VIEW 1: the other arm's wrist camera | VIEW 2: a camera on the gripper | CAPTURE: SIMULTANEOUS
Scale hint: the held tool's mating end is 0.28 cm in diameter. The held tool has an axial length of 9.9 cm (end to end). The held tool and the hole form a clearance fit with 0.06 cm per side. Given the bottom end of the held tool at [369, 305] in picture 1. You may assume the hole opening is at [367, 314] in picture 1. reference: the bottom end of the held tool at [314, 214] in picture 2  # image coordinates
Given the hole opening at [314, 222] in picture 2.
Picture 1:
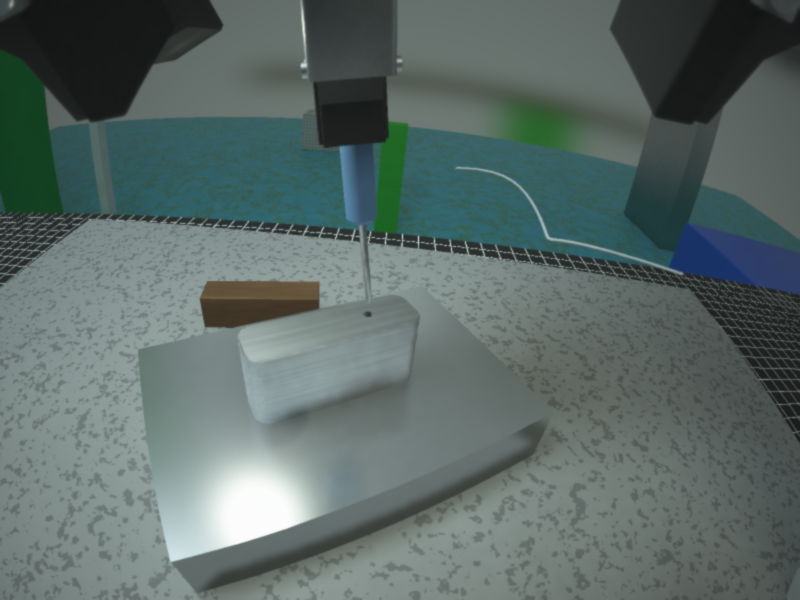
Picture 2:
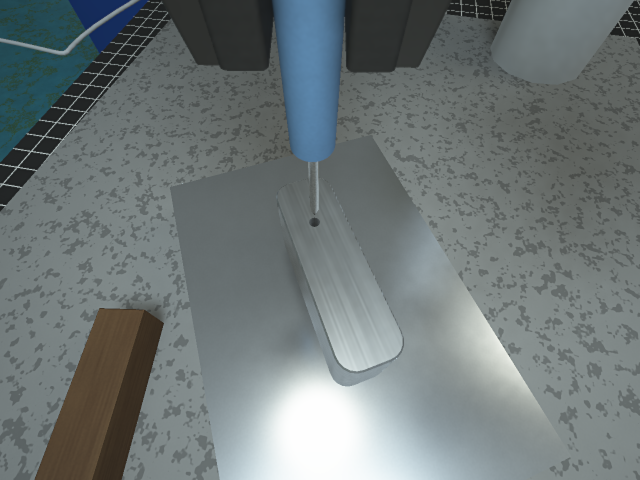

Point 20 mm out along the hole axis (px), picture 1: [371, 272]
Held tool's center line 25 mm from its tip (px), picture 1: [364, 250]
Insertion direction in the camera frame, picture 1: [-0.10, 0.83, 0.55]
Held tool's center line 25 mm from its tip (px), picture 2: [313, 175]
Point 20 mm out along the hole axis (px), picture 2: [313, 187]
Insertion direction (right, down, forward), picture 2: [-0.01, 0.50, 0.87]
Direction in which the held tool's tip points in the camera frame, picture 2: [0.00, 0.38, 0.93]
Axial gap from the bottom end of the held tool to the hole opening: 5 mm
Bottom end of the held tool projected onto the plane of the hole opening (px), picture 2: [314, 221]
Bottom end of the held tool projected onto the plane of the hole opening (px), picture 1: [368, 314]

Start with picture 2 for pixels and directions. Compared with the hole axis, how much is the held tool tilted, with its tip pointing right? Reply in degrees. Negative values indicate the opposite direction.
0

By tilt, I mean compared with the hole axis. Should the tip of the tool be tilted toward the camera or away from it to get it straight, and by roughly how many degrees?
Toward the camera, 8°

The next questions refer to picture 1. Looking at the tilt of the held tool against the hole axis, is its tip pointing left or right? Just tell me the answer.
Right
